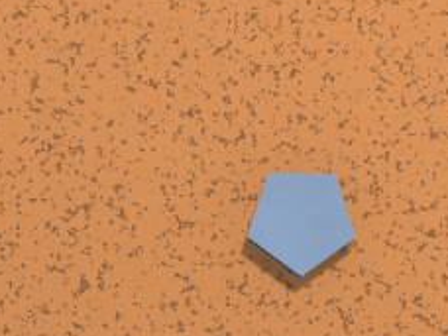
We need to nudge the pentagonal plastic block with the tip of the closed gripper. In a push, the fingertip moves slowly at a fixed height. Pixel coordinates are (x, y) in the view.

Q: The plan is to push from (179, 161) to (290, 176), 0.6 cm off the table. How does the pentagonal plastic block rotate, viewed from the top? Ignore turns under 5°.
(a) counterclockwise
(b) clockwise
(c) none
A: b
